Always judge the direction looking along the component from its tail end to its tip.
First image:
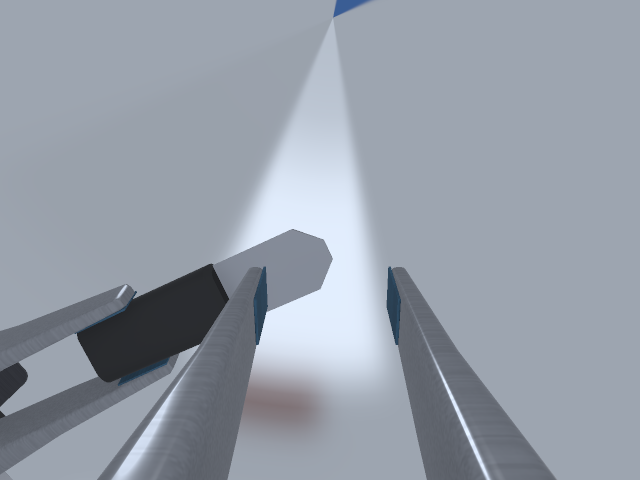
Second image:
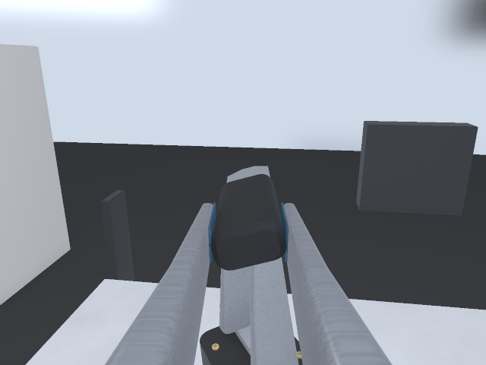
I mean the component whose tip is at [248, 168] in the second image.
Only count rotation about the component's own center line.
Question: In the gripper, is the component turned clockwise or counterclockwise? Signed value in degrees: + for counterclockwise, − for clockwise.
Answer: 15
